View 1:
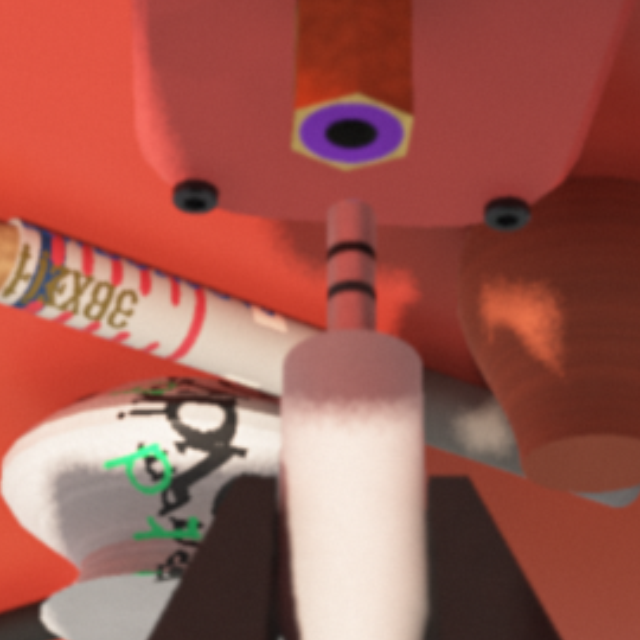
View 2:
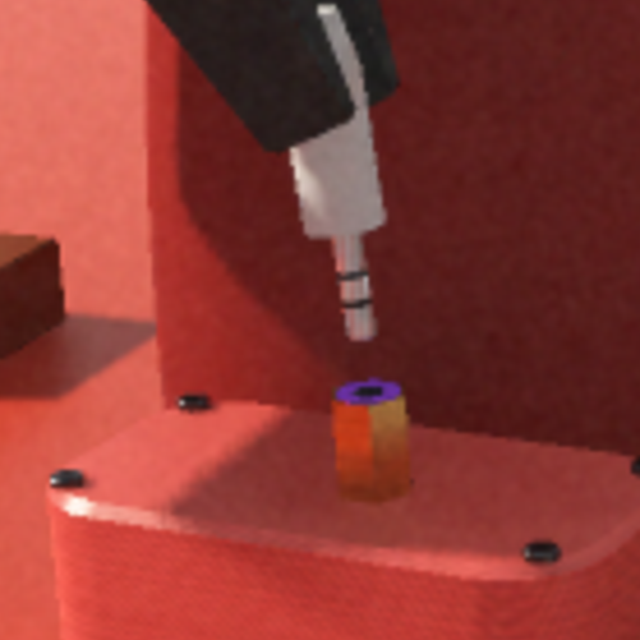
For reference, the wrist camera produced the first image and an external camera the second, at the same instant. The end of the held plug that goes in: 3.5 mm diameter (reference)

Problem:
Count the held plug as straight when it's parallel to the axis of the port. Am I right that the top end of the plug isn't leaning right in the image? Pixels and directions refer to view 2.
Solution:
Yes
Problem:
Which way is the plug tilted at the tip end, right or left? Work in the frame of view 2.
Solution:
Right
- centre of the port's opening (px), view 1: (351, 133)
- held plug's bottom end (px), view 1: (351, 209)
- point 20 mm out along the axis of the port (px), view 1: (349, 368)
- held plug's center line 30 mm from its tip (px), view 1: (352, 577)
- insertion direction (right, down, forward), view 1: [0.01, -0.89, 0.46]
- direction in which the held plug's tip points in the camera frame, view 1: [0.00, -0.84, 0.55]
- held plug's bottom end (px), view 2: (362, 337)
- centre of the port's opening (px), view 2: (368, 392)
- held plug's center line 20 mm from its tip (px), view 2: (336, 177)
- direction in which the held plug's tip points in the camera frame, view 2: [0.13, 0.93, 0.35]
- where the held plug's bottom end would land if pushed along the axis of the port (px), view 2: (366, 391)
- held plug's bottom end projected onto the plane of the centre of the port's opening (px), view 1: (352, 131)
